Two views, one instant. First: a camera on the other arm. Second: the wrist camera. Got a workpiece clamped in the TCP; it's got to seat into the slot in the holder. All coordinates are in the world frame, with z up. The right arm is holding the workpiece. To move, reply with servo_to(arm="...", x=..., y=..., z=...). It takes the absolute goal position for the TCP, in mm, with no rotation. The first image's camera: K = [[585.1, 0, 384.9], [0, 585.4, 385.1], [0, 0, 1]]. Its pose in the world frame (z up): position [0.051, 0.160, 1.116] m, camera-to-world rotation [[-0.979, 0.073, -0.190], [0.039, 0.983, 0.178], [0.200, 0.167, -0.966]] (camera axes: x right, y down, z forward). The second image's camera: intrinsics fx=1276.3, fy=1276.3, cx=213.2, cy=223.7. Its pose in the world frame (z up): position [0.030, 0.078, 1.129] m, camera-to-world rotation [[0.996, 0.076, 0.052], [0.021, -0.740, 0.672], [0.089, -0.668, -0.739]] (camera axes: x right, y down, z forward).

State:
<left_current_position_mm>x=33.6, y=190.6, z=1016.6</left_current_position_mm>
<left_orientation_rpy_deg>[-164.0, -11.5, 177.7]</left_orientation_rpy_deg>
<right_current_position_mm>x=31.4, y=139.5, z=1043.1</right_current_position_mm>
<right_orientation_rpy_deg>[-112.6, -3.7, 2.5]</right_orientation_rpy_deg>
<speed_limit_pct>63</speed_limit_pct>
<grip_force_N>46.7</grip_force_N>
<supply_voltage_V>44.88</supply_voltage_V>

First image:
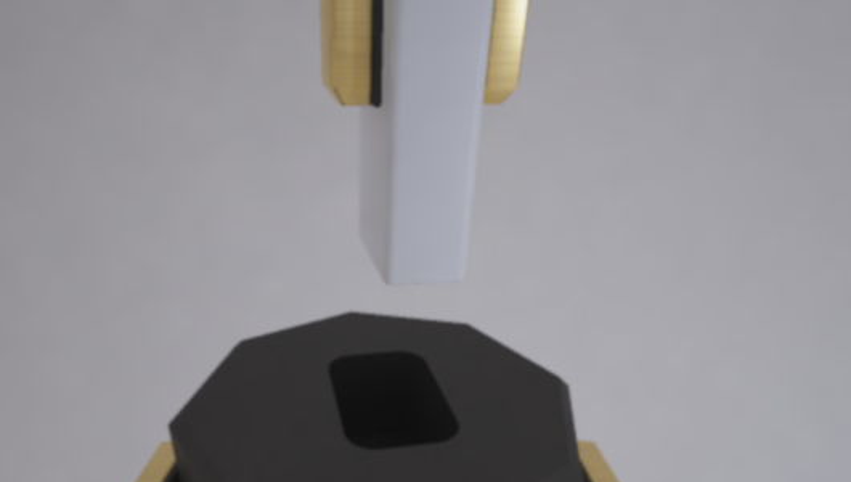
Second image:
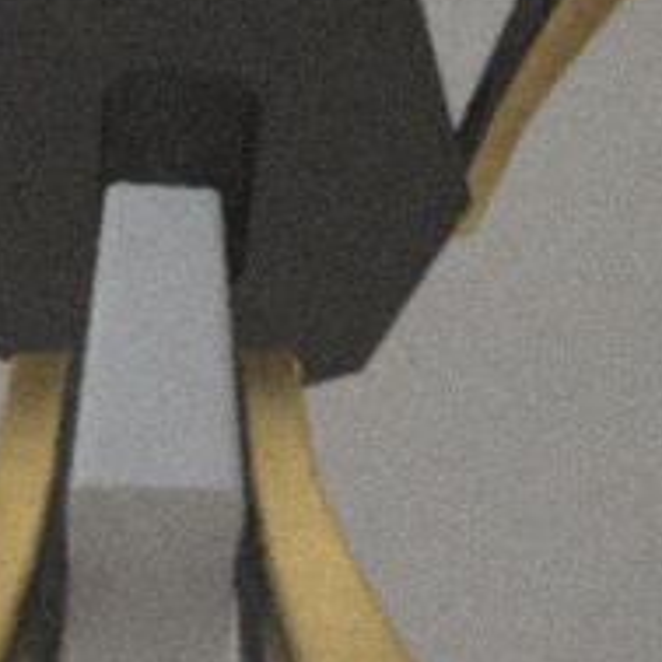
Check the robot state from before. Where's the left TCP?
x=33.6, y=190.6, z=1016.6
